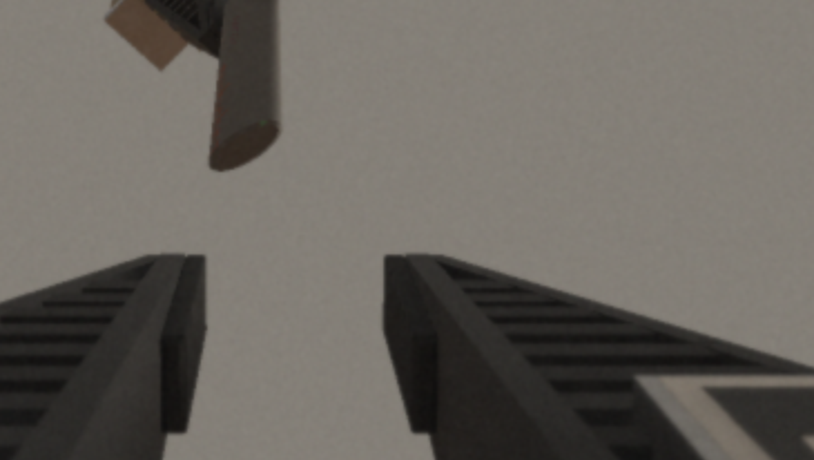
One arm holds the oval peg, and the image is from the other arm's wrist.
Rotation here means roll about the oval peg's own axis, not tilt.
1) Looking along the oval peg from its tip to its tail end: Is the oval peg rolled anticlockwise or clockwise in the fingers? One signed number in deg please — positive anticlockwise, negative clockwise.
-11
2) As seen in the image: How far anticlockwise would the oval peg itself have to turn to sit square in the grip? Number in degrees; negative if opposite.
11
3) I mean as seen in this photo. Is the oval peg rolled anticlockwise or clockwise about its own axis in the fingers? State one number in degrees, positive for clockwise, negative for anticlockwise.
11
